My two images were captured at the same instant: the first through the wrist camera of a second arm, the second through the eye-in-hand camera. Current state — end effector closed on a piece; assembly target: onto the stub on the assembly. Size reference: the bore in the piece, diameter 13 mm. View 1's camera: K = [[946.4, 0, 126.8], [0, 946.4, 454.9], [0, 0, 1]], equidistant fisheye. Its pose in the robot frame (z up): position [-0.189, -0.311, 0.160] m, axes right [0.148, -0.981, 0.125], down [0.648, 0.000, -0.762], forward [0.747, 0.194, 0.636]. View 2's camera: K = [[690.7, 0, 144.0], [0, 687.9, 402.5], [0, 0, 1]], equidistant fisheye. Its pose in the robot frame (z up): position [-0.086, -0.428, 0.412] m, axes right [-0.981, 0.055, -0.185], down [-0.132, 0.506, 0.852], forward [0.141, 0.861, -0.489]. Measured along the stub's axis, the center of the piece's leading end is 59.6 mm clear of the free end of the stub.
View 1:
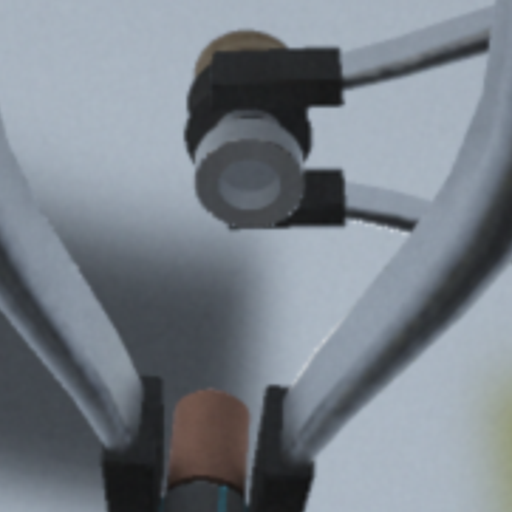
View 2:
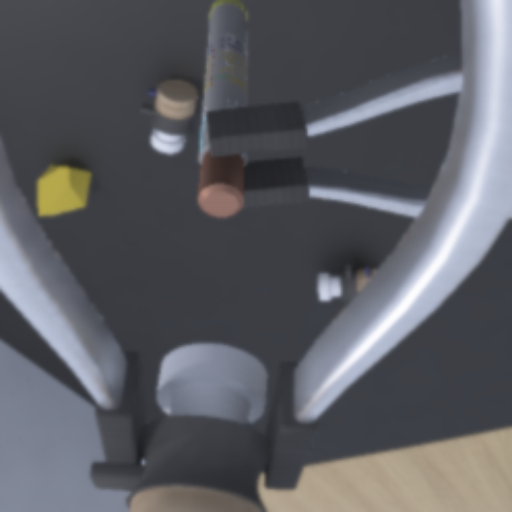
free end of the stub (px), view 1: (212, 408)
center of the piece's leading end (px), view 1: (249, 185)
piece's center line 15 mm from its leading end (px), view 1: (248, 147)
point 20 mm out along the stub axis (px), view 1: (219, 322)
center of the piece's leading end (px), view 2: (214, 372)
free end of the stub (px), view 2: (220, 204)
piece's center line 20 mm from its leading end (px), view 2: (204, 453)
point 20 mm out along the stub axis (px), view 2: (218, 255)
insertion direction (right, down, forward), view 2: [0.10, -0.86, 0.50]
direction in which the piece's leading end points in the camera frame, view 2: [0.15, -0.87, 0.47]
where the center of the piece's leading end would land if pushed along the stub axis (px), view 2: (223, 192)
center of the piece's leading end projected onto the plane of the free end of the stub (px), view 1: (238, 405)
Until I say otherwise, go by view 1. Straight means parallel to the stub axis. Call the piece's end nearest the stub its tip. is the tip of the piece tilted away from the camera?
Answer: no
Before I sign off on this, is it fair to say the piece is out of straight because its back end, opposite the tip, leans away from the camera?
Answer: Yes
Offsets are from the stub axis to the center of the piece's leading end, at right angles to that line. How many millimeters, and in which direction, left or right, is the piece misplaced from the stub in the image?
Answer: 4 mm, right
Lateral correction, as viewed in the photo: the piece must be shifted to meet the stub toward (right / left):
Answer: Left
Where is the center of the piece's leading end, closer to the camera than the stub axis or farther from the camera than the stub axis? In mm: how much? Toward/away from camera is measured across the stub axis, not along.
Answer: 1 mm closer
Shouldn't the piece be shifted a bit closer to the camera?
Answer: No
